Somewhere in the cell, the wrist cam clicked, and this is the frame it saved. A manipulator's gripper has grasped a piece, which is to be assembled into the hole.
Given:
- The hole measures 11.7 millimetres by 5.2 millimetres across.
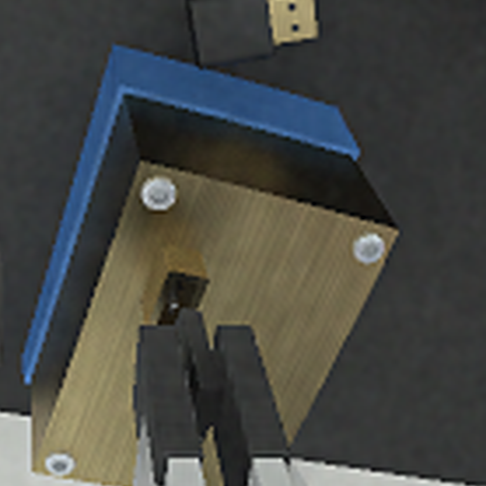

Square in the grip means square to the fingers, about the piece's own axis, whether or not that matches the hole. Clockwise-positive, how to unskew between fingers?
-13°
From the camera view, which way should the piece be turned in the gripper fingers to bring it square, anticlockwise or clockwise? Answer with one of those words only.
anticlockwise
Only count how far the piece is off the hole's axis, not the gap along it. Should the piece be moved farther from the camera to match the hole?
No
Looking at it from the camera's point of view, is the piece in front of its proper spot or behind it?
behind
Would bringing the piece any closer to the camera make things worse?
No
